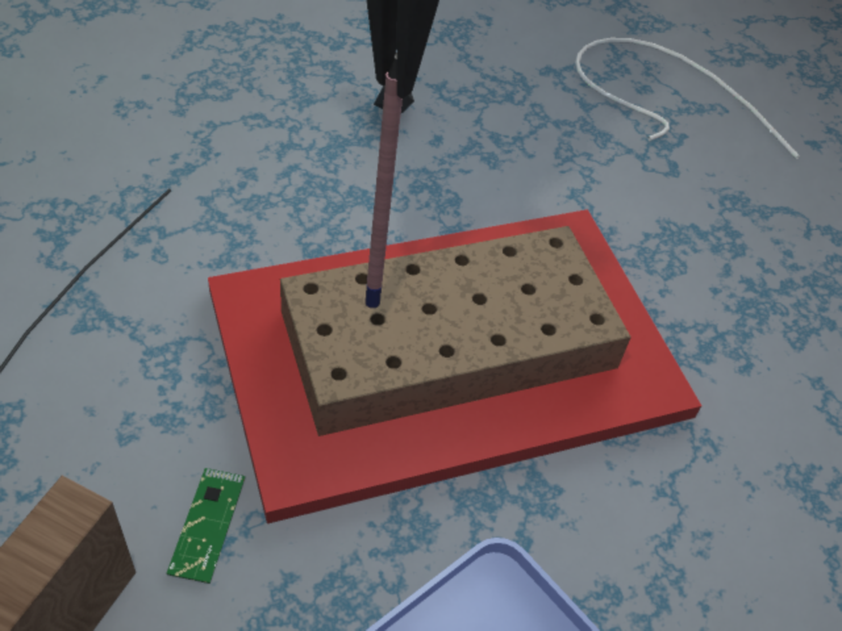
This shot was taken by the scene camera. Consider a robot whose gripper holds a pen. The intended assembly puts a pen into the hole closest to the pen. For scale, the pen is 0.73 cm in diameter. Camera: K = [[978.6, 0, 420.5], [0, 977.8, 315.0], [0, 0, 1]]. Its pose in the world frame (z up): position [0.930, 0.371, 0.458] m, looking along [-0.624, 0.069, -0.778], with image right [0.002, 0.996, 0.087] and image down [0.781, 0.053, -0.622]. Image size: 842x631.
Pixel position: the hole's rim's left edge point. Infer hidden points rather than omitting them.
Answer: (369, 318)
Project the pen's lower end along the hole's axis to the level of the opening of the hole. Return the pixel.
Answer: (370, 332)
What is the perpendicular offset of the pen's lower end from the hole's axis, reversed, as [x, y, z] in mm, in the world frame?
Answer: [-8.6, 3.4, 0.0]
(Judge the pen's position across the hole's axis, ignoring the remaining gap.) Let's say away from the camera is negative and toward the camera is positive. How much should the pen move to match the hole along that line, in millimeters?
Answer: -8.7 mm
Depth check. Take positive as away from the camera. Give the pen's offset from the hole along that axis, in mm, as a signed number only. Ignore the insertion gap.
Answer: -8.7
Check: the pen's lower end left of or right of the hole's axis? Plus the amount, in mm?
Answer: Left, 3.1 mm
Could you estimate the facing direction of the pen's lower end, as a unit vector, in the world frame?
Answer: [0.09, -0.02, -1.00]
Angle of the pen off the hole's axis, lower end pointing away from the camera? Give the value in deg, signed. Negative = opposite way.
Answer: -5.3
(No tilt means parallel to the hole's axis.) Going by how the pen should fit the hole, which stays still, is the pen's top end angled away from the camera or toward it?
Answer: The top end is angled 5.3 degrees away from the camera.
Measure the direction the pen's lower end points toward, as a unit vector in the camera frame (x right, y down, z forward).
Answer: [-0.11, 0.69, 0.72]
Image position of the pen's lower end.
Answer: (372, 304)
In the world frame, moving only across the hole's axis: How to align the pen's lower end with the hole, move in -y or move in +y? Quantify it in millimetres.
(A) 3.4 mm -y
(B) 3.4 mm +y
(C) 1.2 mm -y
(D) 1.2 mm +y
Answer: B
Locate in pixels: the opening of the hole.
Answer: (377, 318)
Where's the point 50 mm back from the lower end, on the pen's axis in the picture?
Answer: (380, 225)
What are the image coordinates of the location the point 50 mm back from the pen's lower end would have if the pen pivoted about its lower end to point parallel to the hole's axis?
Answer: (377, 232)
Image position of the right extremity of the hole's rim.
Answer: (385, 319)
